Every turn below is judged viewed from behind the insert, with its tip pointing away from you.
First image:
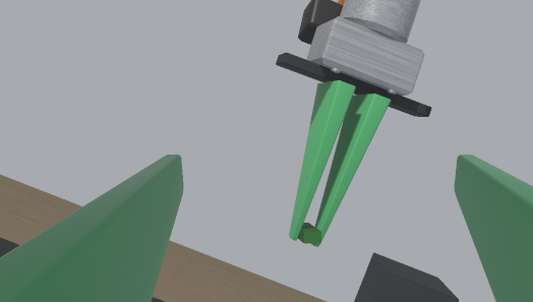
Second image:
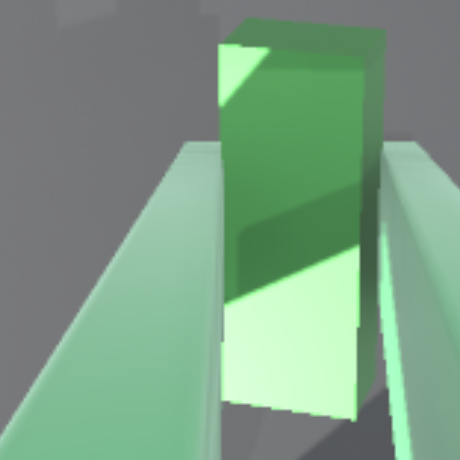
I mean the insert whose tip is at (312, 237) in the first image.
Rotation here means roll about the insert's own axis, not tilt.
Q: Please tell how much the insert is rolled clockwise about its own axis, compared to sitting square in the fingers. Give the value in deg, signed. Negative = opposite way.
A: 17
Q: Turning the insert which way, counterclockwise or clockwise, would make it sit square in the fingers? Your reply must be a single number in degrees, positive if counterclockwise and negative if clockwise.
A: 17
